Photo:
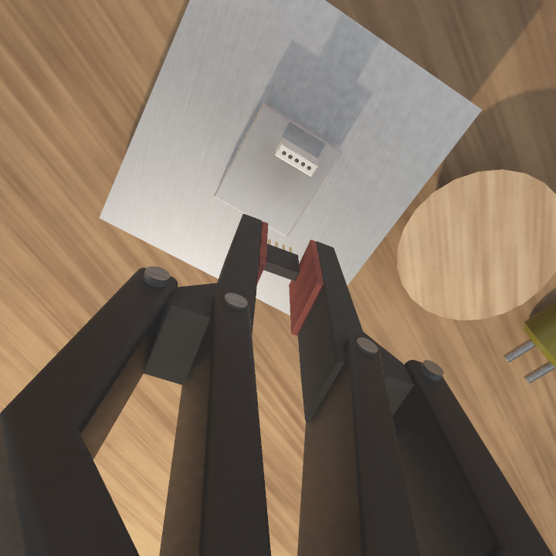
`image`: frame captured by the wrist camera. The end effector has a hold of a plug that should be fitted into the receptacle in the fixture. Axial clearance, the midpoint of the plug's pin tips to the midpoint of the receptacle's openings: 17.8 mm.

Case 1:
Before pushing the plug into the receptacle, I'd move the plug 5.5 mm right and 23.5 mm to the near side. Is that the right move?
No. Turn the plug 8 deg clockwise, as seen from its tail end. Then make that move, and slide it straight in.
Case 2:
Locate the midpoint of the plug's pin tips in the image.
(276, 243)
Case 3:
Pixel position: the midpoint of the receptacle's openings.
(296, 160)
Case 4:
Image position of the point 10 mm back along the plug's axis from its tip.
(276, 255)
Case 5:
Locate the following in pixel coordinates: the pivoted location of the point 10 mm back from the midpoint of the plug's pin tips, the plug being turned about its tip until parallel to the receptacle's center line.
(275, 256)
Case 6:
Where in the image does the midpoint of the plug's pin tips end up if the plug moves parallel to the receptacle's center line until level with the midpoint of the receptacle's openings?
(278, 223)
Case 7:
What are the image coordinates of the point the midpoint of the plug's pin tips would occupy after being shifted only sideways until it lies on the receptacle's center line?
(296, 175)
